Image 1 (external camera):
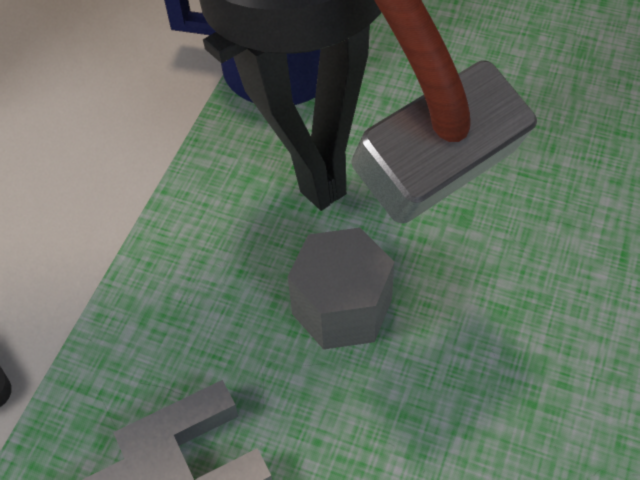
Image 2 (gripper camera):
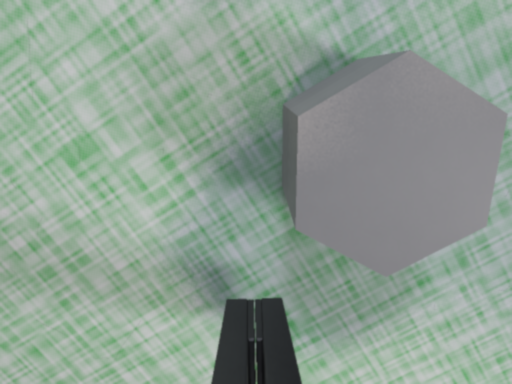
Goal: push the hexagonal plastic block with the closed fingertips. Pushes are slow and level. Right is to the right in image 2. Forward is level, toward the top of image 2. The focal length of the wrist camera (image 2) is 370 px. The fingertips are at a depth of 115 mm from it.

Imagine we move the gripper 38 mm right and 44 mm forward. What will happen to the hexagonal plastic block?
It slides, and turns counterclockwise by about 35° (seen from above).
